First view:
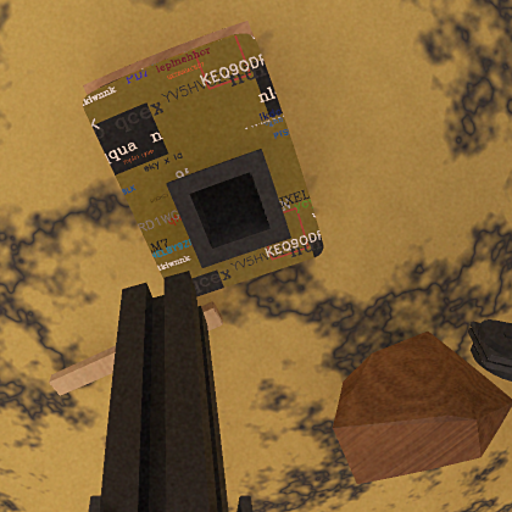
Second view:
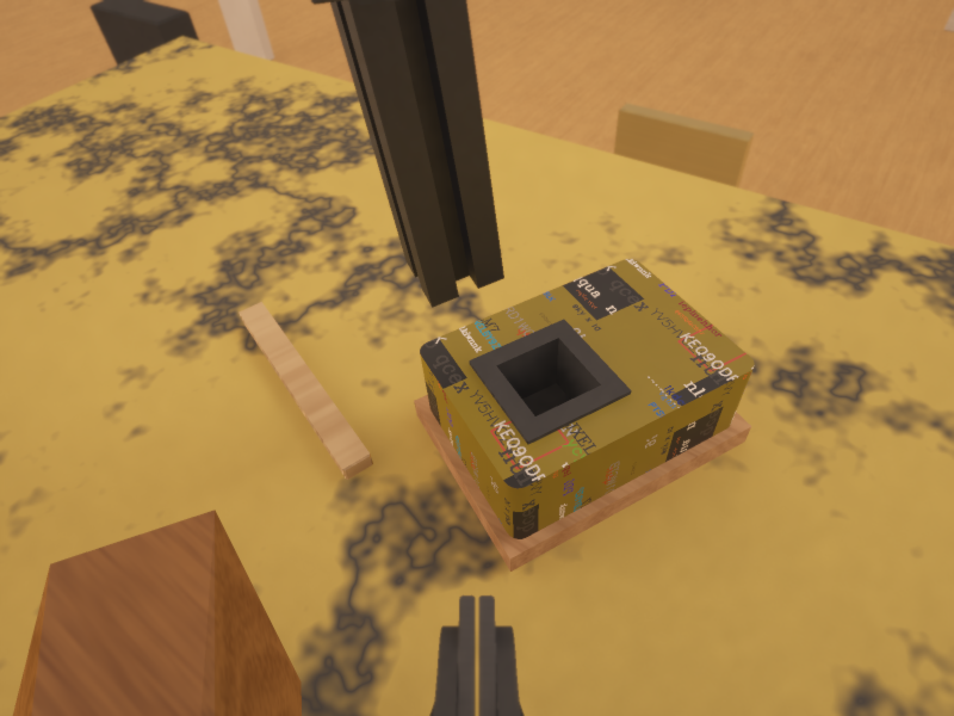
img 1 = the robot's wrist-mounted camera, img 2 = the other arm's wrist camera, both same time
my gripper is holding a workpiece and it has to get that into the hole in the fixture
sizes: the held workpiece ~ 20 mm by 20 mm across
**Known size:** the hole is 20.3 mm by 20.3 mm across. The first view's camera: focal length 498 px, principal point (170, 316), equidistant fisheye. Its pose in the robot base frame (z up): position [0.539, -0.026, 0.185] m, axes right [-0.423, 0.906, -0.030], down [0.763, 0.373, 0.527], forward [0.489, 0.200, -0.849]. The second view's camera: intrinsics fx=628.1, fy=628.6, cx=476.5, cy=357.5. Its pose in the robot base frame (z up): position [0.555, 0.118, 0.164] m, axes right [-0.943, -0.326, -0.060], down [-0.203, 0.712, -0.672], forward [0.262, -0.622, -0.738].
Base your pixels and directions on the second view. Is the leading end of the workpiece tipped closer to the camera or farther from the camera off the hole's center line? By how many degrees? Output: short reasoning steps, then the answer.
If it were straight, the workpiece would be seen about 51° from end-on
It's seen about 48° from end-on
Its tail end leans 51 - 48 = 3° closer to the camera, so its leading end points farther from the camera
Final answer: 3° farther

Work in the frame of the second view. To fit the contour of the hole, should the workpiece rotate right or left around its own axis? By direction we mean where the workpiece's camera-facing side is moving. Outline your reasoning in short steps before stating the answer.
Across its leading end, its midline runs from (418, 283) to (488, 255)
Matched to the hole, that would run from (419, 285) to (487, 253)
So it's rolled about 5° left
Final answer: Right

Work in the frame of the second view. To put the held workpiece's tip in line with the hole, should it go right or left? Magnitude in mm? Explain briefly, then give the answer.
Leading end at (453, 269), hole at (547, 375)
Gap along the axis ≈ 23.5 mm
Pushed straight in, it lands at (461, 332)
Its miss has a component of 84.7 px left
Scale that way ≈ 3.59 px/mm
Offset = 84.7 / 3.59 = 23.6 mm
Final answer: 23.6 mm right

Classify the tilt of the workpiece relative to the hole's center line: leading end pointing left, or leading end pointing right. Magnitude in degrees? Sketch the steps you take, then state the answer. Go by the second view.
Leading end at (453, 269)
50 mm back along its center line: (413, 85)
If it were straight, that would be at (432, 77)
The difference has a component of 18.1 px left
At about 4.95 px/mm, that's 18.1 / 4.95 = 3.7 mm
Its tail end leans asin(3.7 / 50) = 4° that way, so its leading end points right
Final answer: 4° right

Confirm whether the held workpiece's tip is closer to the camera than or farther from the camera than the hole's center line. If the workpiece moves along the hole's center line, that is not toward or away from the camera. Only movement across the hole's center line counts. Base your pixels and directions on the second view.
Farther

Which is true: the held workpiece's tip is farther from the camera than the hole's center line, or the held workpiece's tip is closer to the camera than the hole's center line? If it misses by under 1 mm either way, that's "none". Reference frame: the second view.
Farther

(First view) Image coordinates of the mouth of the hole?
(230, 211)

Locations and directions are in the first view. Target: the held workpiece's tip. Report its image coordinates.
(165, 307)

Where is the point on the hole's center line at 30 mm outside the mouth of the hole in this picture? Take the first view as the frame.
(239, 249)

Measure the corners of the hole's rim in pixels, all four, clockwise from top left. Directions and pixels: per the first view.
(189, 193), (250, 171), (270, 228), (212, 248)

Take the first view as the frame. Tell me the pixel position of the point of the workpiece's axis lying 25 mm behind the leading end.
(166, 363)

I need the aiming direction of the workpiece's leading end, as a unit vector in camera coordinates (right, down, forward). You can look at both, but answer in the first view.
[-0.02, -0.59, 0.81]

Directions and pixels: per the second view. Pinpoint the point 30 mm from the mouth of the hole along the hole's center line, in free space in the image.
(550, 291)

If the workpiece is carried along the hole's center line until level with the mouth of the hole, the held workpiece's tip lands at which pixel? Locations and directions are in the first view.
(168, 271)

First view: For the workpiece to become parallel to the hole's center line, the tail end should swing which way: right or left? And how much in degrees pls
2° left

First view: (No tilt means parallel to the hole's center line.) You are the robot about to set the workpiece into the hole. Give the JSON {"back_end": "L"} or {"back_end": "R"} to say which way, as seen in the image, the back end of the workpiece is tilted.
{"back_end": "R"}
